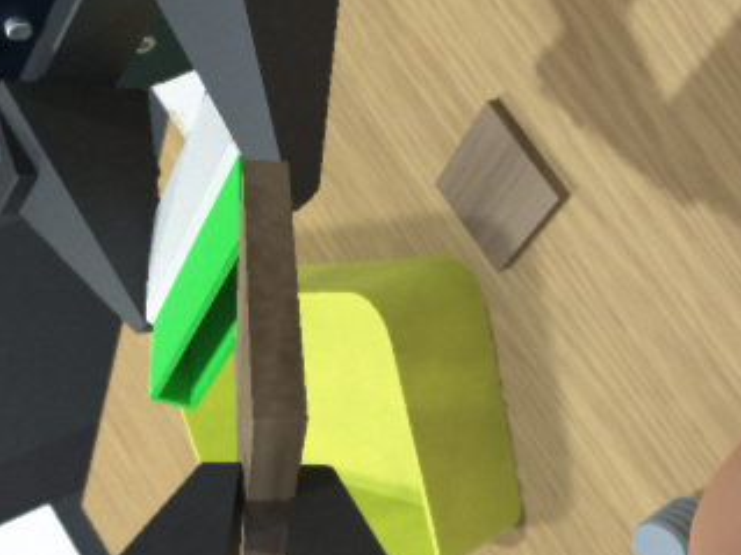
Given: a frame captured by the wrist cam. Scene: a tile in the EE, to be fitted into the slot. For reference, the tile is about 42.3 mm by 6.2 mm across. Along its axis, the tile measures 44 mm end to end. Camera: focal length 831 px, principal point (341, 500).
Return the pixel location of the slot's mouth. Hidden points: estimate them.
(213, 335)
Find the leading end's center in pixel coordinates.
(257, 274)
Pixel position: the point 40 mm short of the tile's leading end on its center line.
(267, 489)
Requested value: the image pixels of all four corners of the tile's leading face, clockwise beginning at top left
(242, 158), (288, 161), (269, 362), (234, 361)
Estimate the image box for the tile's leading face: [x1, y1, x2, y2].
[234, 158, 288, 362]
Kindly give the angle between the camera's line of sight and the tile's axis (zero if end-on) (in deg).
44°
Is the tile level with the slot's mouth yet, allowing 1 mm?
Yes
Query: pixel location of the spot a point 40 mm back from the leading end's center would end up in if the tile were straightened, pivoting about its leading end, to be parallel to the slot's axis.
(263, 494)
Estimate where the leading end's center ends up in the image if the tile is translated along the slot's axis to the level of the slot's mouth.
(257, 270)
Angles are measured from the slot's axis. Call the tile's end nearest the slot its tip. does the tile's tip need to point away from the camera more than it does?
no
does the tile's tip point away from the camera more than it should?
yes
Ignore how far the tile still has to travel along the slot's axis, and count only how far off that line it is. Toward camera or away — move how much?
15.9 mm away from the camera.
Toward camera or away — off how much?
15.9 mm toward the camera.
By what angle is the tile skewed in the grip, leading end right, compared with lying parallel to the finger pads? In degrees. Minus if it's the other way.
-6
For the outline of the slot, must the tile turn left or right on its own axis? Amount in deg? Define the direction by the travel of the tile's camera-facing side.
Right, 21°
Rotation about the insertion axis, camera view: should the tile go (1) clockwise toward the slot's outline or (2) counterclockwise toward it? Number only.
1
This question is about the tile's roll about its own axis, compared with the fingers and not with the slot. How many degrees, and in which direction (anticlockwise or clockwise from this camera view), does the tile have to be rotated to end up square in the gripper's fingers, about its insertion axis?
7°, anticlockwise
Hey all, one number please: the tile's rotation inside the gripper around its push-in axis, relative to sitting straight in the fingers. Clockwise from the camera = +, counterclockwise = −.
7°
